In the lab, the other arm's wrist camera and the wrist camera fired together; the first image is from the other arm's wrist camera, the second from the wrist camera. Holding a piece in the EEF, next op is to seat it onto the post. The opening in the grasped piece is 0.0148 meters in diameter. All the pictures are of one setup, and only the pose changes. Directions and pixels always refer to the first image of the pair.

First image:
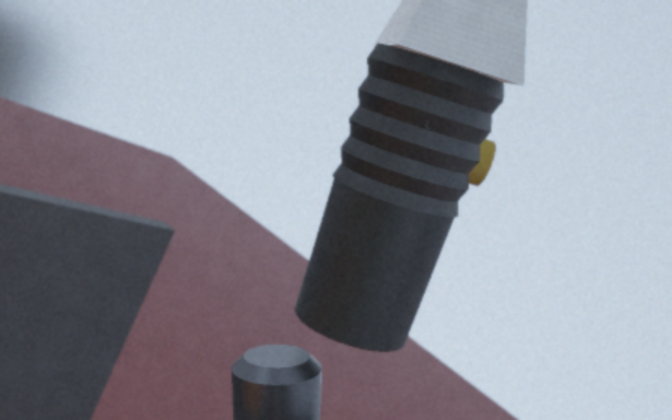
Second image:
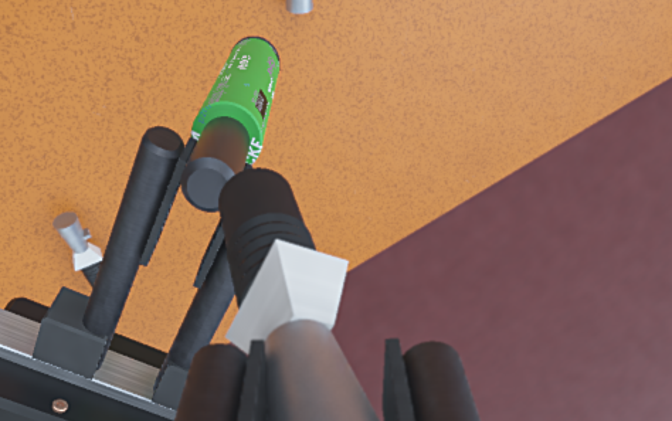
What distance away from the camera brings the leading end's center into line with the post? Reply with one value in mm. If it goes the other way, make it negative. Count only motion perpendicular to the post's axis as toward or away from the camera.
-4.3

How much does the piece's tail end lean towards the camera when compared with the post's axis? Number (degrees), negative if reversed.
1.0

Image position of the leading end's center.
(349, 326)

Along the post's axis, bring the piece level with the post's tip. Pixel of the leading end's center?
(348, 347)

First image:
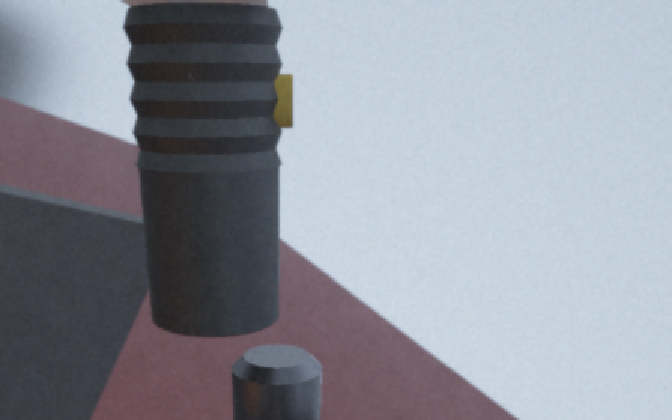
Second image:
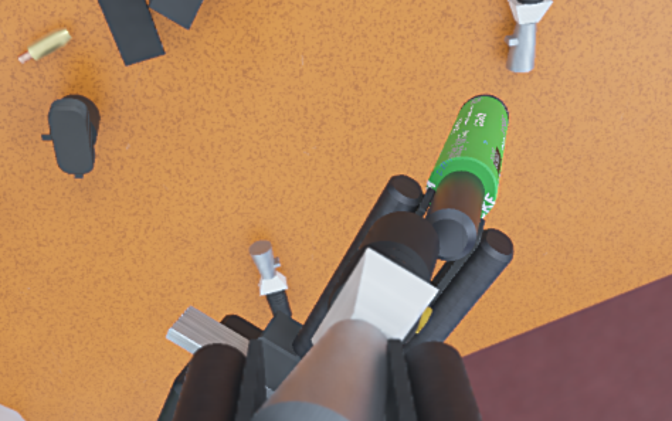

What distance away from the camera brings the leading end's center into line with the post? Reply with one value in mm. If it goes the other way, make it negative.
4.4

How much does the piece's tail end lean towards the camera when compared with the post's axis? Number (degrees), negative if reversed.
0.0

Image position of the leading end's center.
(215, 317)

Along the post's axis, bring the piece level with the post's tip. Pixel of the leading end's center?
(218, 366)

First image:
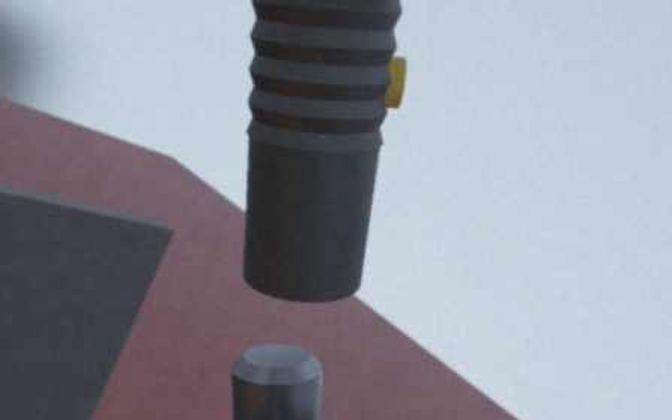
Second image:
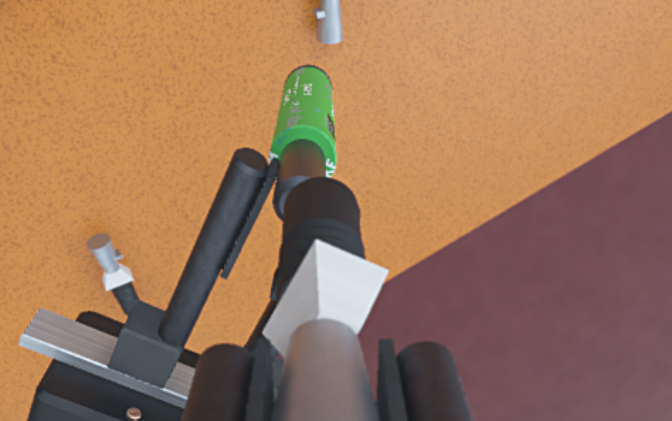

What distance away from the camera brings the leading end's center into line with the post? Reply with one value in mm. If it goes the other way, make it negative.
-4.9

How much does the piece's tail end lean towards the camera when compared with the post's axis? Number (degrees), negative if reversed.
6.2

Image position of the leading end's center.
(301, 280)

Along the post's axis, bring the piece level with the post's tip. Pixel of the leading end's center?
(300, 345)
